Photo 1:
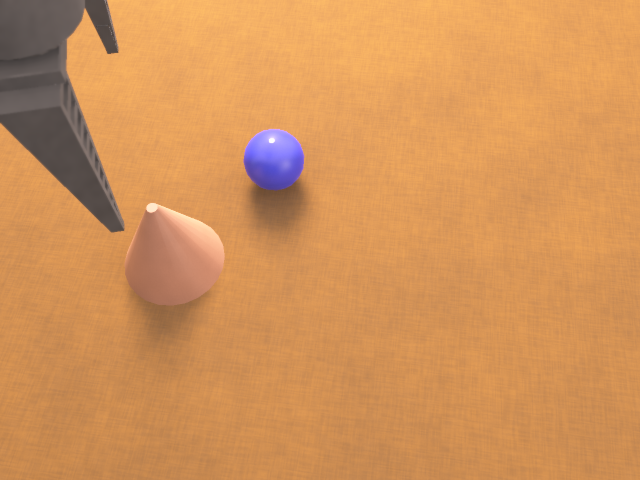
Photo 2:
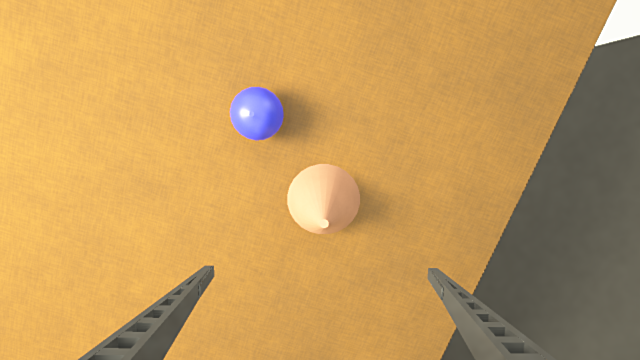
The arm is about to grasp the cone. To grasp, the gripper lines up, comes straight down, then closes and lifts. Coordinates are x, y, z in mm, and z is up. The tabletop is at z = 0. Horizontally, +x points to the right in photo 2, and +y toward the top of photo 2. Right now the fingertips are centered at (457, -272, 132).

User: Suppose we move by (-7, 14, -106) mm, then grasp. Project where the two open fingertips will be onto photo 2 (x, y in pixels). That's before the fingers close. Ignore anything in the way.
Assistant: (247, 193) and (378, 195)

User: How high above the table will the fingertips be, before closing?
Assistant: 26 mm

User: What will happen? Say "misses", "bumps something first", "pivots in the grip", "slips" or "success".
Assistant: slips

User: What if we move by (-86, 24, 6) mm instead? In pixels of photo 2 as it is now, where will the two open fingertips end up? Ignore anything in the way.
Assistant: (29, 229) and (255, 232)

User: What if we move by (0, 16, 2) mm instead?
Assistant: (210, 243) and (431, 245)

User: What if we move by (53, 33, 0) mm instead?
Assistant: (318, 208) and (542, 210)

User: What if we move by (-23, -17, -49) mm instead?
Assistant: (206, 258) and (367, 259)

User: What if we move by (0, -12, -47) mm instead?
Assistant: (239, 253) and (403, 255)

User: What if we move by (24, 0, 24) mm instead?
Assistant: (251, 297) and (501, 300)

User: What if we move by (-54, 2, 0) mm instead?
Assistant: (108, 267) and (320, 269)

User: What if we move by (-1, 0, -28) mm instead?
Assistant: (228, 247) and (410, 249)
